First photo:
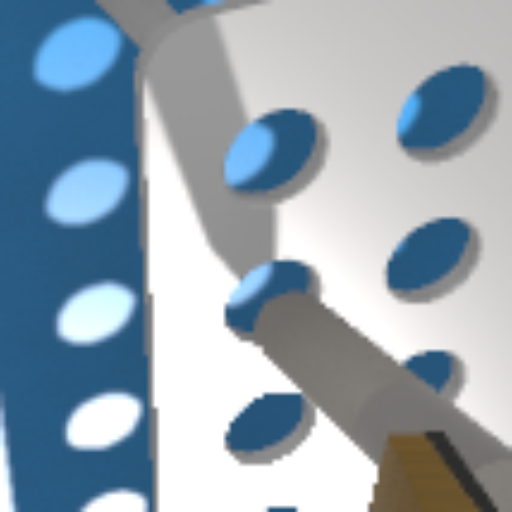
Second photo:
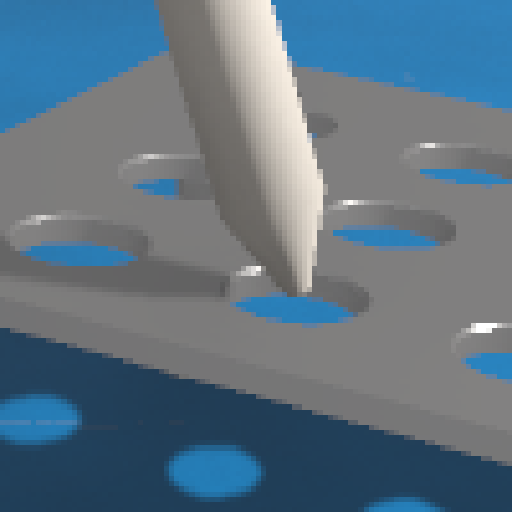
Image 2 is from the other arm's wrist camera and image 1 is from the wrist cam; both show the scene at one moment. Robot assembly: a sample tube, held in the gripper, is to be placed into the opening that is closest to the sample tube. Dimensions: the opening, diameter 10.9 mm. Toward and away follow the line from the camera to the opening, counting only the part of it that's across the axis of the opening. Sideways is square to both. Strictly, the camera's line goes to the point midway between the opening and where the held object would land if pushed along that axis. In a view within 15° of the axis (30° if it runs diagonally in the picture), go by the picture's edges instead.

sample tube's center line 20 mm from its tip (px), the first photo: (334, 365)
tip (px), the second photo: (298, 291)
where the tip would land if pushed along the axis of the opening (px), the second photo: (297, 297)
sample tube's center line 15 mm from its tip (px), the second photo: (243, 106)
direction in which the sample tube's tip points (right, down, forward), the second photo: [0.28, 0.87, 0.40]
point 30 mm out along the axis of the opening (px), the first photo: (414, 475)
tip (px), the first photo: (271, 309)
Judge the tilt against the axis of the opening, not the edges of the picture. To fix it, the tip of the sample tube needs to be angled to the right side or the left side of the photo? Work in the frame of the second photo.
It needs to be angled to the left side.
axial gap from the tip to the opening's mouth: 1 mm
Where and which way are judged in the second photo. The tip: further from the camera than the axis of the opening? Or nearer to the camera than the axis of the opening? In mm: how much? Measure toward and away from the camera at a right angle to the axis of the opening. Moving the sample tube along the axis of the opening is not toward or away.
1 mm nearer
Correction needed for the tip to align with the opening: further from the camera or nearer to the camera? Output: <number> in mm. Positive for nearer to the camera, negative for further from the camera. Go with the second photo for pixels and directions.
-1
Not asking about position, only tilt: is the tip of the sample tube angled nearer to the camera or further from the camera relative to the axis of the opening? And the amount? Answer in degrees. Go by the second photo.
1° nearer
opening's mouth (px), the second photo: (295, 294)
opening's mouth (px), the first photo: (273, 303)
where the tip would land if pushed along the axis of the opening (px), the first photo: (269, 306)
